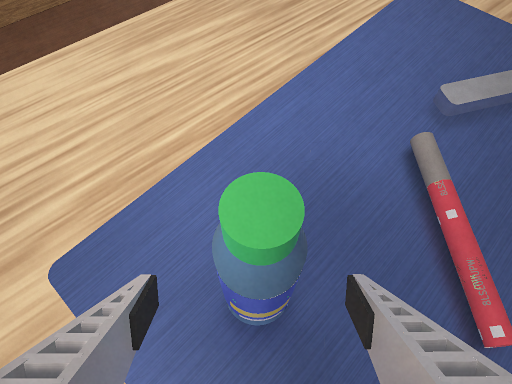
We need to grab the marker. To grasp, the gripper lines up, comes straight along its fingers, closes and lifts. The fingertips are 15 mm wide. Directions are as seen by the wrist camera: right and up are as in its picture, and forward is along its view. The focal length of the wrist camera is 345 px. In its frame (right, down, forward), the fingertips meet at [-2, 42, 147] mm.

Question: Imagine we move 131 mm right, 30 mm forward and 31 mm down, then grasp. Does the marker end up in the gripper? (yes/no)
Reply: no
